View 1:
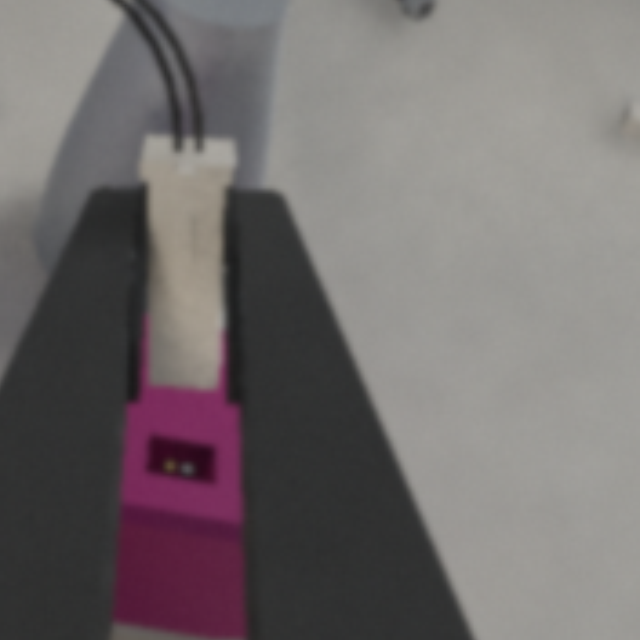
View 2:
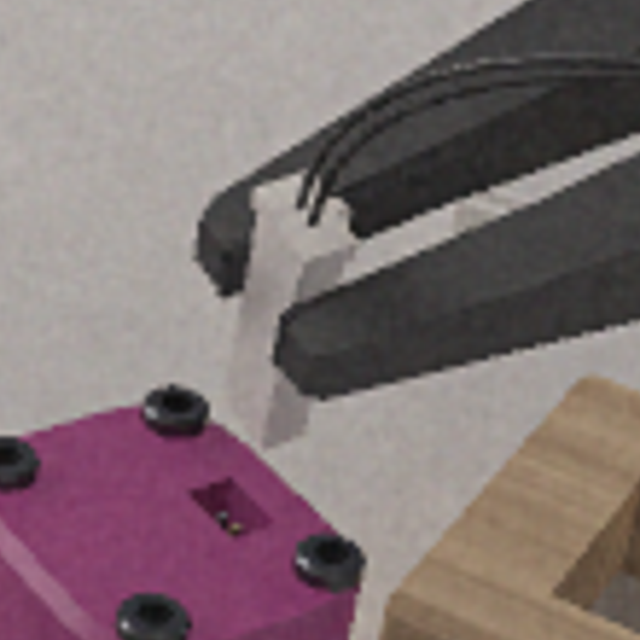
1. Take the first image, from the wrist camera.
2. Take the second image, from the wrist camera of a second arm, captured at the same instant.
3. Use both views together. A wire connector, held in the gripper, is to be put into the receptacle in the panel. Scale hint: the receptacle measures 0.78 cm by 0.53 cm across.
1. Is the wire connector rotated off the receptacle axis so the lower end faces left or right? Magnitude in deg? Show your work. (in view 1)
Lower end at (184, 375)
20 mm back along its center line: (187, 210)
If it were straight, that would be at (234, 236)
The difference has a component of 53.4 px left
At about 10.44 px/mm, that's 53.4 / 10.44 = 5.1 mm
Its rear end leans asin(5.1 / 20) = 15° that way, so its lower end points right
Final answer: right, 15 degrees

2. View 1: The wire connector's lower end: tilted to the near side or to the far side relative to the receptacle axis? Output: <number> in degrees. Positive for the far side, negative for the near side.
-6

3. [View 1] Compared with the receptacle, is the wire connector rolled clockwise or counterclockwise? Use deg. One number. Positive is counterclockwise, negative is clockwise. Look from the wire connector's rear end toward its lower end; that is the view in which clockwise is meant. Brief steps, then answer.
Across its lower end, its midline runs from (150, 372) to (217, 377)
Matched to the receptacle, that would run from (150, 374) to (217, 375)
So it's rolled about 5° clockwise
Final answer: -5

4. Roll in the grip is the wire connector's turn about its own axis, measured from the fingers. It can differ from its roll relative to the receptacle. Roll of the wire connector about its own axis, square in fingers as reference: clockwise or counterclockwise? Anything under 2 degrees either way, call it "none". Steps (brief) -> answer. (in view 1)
Across its lower end, its midline runs from (150, 372) to (217, 377)
Square in the fingers, that would run from (150, 374) to (217, 375)
So it's rolled about 5° clockwise
Final answer: clockwise

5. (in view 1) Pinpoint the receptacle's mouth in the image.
(181, 459)

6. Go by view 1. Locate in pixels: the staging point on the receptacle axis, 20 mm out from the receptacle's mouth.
(228, 335)

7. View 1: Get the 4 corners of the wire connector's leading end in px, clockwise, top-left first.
(153, 359), (219, 363), (216, 391), (148, 386)

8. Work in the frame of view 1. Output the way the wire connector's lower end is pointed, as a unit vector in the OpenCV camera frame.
[-0.02, 0.89, 0.46]

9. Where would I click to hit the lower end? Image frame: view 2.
(262, 417)

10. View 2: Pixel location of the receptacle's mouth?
(231, 507)

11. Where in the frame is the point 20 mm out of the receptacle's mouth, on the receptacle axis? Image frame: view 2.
(261, 329)

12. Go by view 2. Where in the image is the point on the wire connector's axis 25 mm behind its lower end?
(303, 229)

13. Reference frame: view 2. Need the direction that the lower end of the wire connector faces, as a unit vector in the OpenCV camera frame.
[-0.09, 0.53, 0.84]

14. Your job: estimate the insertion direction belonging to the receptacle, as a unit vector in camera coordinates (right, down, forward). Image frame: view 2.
[-0.10, 0.74, 0.66]

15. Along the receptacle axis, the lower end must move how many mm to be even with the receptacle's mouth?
12.5 mm

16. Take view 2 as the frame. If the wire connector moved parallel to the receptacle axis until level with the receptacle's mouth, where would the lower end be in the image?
(244, 526)

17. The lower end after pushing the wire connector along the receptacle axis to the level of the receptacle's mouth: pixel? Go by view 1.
(157, 450)
